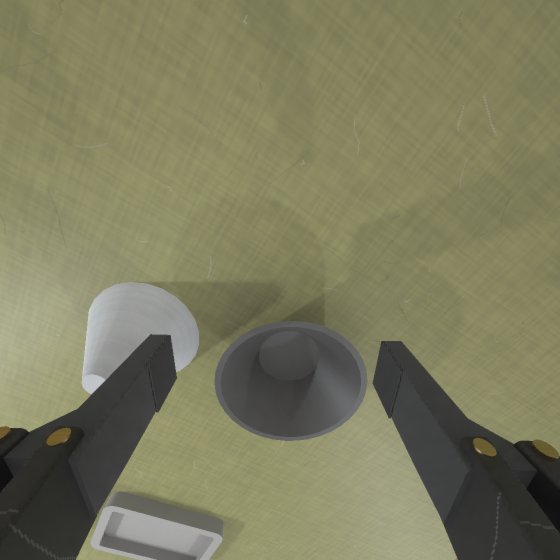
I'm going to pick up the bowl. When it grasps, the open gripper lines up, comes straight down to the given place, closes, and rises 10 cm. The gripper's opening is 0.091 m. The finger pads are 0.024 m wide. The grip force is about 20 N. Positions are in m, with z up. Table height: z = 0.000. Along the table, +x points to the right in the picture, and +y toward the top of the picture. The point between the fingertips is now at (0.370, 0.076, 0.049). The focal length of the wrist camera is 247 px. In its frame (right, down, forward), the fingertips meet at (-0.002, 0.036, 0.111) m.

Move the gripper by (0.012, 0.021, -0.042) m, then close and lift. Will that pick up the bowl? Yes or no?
No

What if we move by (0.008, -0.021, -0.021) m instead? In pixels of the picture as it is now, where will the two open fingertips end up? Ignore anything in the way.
(209, 363) and (371, 367)

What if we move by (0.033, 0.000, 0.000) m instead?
(246, 357) and (448, 362)

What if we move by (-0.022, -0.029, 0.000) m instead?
(137, 405) and (323, 410)

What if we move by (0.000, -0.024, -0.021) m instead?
(195, 368) and (357, 372)

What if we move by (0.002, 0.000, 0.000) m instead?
(178, 357) and (380, 362)

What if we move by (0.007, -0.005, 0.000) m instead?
(190, 365) and (390, 371)

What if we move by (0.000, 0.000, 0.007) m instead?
(166, 367) and (381, 373)

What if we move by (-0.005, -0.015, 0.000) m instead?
(167, 383) and (360, 389)
